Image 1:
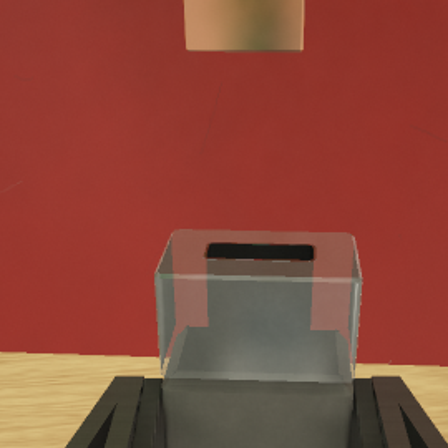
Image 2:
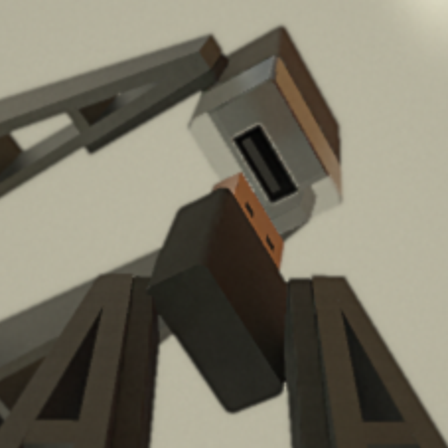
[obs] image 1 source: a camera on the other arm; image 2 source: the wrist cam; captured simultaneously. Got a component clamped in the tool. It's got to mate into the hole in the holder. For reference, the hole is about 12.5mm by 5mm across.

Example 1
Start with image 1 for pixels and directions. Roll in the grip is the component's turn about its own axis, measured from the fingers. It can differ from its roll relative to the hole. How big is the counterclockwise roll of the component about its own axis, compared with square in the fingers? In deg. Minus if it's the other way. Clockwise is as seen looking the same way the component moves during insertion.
31

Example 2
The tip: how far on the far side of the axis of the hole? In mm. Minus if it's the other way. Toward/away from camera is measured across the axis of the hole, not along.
0

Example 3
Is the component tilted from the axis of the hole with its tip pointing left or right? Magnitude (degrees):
0°
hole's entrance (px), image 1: [260, 251]
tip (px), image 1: [245, 48]
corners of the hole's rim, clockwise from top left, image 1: [209, 243], [313, 245], [313, 260], [205, 258]
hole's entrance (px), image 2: [265, 164]
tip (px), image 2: [249, 215]
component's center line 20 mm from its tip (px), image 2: [230, 289]
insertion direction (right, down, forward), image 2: [0.08, -0.45, 0.89]
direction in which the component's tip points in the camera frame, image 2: [0.11, -0.46, 0.88]
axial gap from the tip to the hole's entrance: 22 mm
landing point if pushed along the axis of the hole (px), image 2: [260, 155]
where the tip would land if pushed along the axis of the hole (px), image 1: [246, 251]

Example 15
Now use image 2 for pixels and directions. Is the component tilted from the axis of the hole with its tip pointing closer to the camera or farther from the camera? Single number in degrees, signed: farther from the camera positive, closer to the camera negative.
-1
